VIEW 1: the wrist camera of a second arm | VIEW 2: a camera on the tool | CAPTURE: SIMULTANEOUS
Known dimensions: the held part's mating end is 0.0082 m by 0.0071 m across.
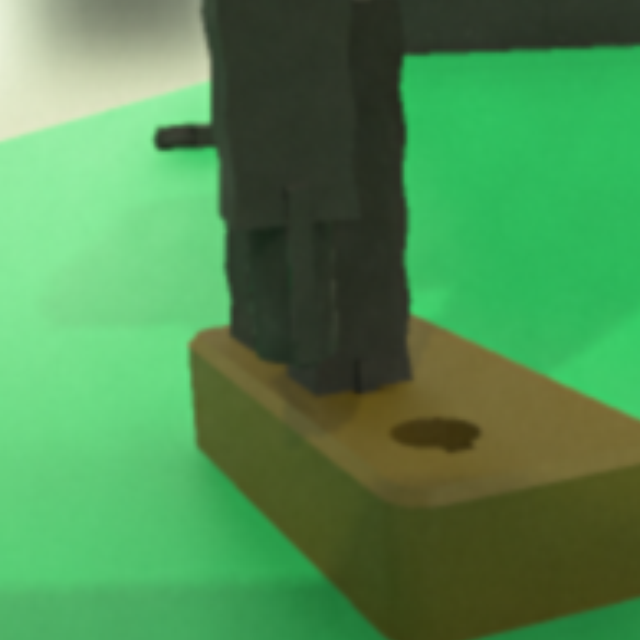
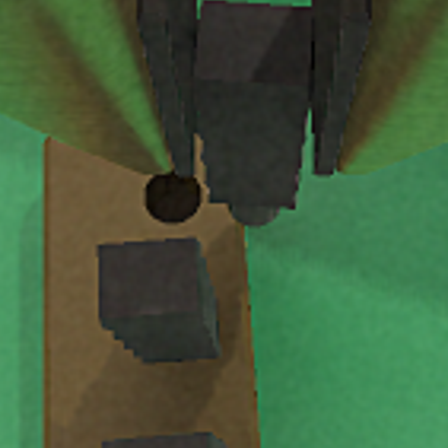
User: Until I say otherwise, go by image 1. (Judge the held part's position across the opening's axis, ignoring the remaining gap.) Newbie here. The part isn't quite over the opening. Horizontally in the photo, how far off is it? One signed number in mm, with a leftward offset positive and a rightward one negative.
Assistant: +11.7 mm

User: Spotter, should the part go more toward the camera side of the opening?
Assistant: No

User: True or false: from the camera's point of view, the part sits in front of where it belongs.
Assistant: True

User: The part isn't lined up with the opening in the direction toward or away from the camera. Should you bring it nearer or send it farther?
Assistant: Farther
